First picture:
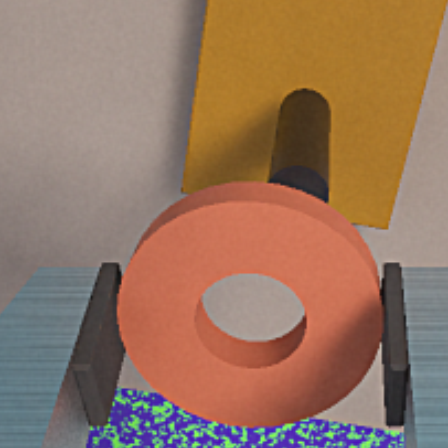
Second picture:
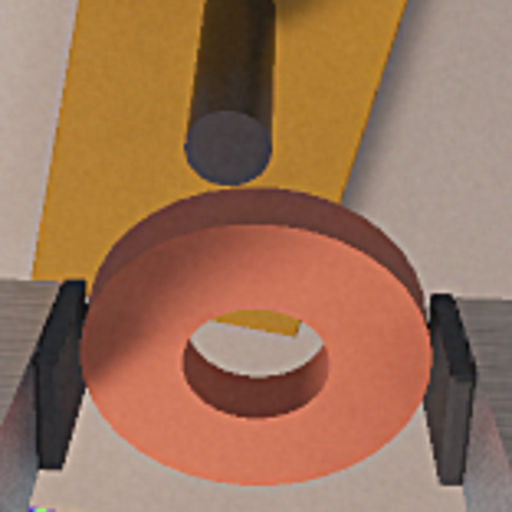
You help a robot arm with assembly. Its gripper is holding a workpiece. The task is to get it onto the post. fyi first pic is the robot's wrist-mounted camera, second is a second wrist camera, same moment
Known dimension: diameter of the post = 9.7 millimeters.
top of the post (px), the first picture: (297, 194)
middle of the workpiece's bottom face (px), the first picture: (254, 296)
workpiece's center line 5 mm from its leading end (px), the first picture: (251, 318)
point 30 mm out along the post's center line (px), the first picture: (287, 301)
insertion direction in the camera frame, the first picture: [0.00, -0.47, 0.88]
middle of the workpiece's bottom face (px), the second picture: (257, 324)
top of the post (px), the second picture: (228, 149)
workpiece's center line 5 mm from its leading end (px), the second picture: (256, 360)
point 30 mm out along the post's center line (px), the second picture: (213, 317)
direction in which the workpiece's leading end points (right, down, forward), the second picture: [0.01, -0.61, 0.79]
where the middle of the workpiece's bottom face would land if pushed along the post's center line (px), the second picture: (264, 155)
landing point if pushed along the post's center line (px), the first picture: (271, 190)
